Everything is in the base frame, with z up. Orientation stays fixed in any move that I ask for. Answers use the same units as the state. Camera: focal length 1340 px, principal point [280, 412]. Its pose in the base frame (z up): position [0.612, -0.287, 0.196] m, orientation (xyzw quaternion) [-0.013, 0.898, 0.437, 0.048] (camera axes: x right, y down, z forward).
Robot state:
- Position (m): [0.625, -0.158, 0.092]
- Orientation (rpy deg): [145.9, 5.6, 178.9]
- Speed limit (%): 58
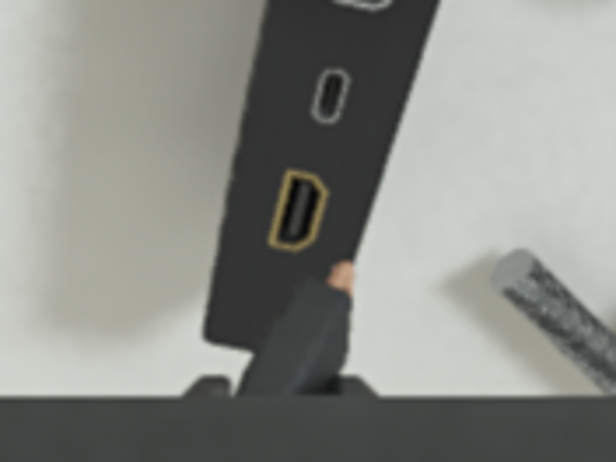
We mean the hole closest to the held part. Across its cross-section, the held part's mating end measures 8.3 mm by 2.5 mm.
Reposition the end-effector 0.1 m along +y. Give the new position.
[0.625, -0.058, 0.092]
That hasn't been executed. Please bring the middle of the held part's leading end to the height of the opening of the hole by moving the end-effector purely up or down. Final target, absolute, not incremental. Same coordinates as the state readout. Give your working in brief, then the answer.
Now at [0.625, -0.158, 0.092]
Move by [0.000, 0.000, -0.033]
x: 0.625 + 0.000 = 0.625
y: -0.158 + 0.000 = -0.158
z: 0.092 - 0.033 = 0.059
Final answer: [0.625, -0.158, 0.059]
